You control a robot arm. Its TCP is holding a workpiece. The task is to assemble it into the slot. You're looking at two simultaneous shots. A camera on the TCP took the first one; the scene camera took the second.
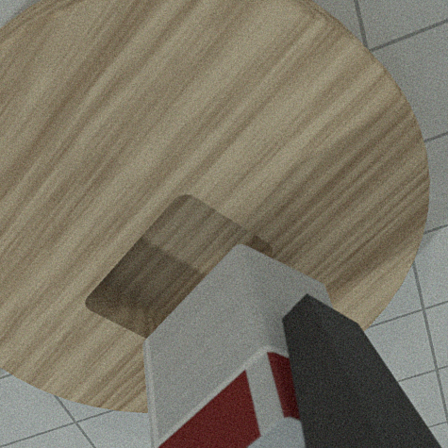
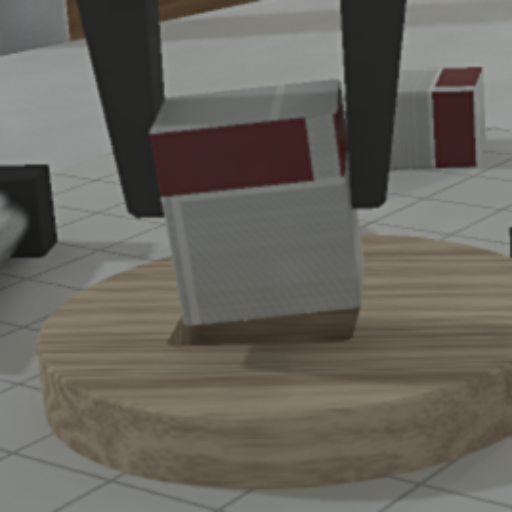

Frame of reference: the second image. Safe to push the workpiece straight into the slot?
No. Swing the workpiece's rear end 4° right and 3° away from the camera, pivoting on its leading end. Twist it 3° clockwise, as seen from its rear end. Move the workpiece 2.3 mm left and 10.8 mm away from the camera. Then slide it straight in.
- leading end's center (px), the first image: [231, 316]
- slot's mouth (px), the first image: [177, 278]
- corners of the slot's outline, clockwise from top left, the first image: [183, 189], [278, 249], [172, 352], [79, 305]
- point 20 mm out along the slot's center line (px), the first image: [186, 343]
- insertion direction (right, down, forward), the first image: [-0.07, -0.56, 0.82]
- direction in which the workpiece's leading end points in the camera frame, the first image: [-0.09, -0.63, 0.77]
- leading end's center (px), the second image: [276, 292]
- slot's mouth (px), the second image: [267, 321]
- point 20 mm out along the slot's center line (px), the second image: [259, 226]
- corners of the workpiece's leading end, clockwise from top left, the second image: [196, 279], [364, 261], [362, 307], [182, 326]
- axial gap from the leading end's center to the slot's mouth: 9.5 mm
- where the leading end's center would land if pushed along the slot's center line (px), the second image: [280, 338]
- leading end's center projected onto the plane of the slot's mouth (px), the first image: [224, 286]

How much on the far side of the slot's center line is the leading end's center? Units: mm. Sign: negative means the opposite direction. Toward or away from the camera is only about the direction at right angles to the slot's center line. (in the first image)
4.9
